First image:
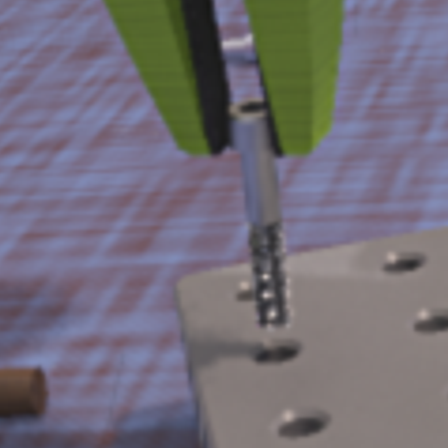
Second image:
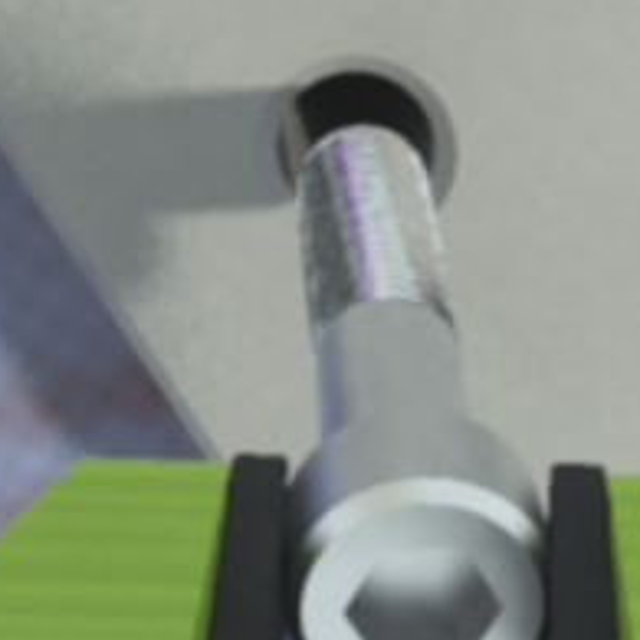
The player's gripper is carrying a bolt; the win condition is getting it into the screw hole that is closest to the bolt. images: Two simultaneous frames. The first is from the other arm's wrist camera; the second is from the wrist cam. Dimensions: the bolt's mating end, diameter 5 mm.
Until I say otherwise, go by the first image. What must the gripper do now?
Swing the bolt's tail end 3° left and 4° to the far side, pivoting on its tip. Then guide it straight in.
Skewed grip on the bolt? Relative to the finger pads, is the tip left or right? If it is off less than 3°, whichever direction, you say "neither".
Left
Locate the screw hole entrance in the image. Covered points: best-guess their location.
[275, 351]
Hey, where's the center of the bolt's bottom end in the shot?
[274, 321]
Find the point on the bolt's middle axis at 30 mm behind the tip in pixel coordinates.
[255, 121]
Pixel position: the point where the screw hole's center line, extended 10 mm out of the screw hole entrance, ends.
[265, 285]
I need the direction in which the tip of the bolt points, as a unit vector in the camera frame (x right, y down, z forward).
[0.05, 0.87, 0.50]
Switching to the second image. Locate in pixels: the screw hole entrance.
[355, 154]
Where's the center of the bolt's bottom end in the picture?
[361, 186]
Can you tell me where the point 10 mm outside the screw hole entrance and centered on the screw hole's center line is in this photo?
[346, 243]
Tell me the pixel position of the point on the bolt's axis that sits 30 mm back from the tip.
[418, 575]
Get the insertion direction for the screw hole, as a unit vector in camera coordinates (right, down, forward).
[0.00, -0.44, 0.90]
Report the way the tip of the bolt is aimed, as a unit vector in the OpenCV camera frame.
[-0.08, -0.48, 0.87]
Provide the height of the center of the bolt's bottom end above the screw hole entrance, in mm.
4.4 mm
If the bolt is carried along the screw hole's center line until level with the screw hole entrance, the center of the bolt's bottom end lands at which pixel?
[365, 148]
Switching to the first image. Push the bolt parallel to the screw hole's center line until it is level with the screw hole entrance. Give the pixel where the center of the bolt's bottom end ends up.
[278, 350]
